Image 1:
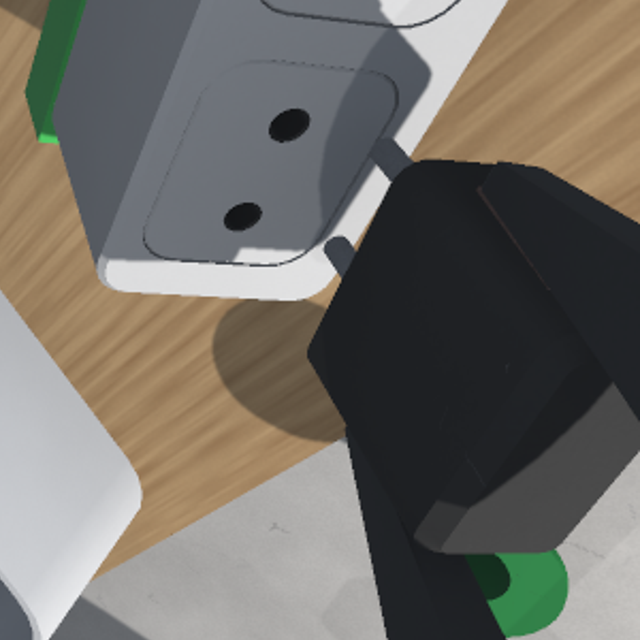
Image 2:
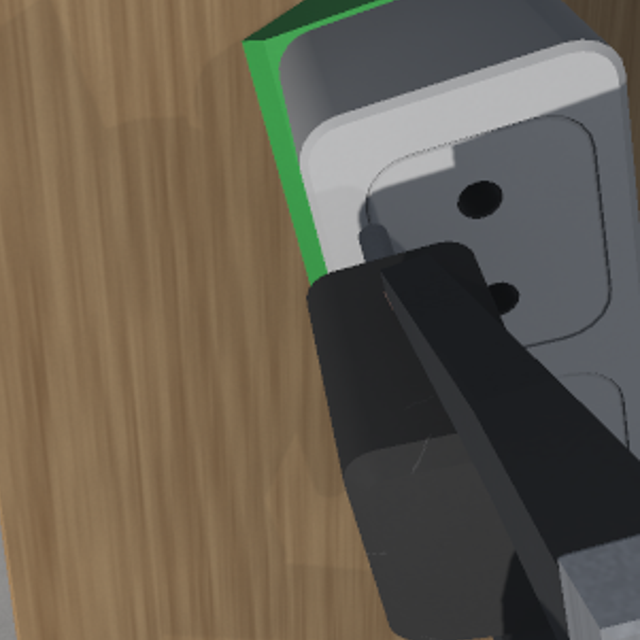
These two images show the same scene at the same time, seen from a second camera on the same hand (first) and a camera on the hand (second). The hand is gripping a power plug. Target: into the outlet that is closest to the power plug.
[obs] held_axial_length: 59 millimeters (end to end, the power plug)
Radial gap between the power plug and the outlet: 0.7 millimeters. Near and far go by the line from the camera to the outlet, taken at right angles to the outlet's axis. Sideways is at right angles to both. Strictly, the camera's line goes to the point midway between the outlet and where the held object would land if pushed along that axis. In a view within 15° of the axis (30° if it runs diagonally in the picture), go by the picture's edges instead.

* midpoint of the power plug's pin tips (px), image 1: [357, 197]
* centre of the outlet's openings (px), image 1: [265, 173]
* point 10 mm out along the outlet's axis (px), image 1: [285, 214]
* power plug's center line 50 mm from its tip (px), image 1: [524, 415]
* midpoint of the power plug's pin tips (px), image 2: [383, 279]
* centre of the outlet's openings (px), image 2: [489, 251]
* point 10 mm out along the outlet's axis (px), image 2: [504, 281]
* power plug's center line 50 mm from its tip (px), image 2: [452, 506]
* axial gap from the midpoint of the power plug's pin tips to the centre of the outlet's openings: 2.6 mm
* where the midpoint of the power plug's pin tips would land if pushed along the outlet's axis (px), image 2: [381, 271]
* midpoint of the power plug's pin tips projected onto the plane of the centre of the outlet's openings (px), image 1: [351, 187]

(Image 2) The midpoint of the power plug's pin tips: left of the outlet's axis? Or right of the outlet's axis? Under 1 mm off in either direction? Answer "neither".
left

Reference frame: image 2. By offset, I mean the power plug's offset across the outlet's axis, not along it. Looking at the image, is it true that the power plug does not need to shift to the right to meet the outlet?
No

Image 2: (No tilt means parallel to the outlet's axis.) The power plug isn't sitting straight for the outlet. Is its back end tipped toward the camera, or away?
Away
